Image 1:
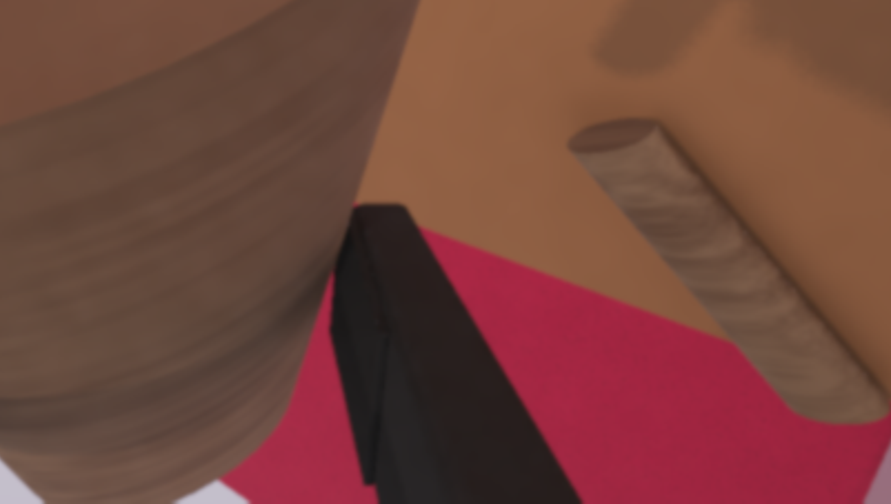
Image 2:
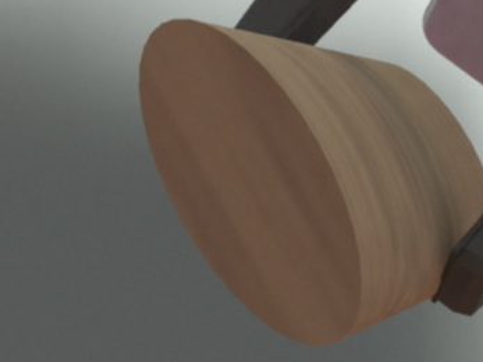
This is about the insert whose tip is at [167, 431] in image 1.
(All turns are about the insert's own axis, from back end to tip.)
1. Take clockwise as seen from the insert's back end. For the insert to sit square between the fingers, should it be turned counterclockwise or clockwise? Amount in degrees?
Clockwise, 25 degrees
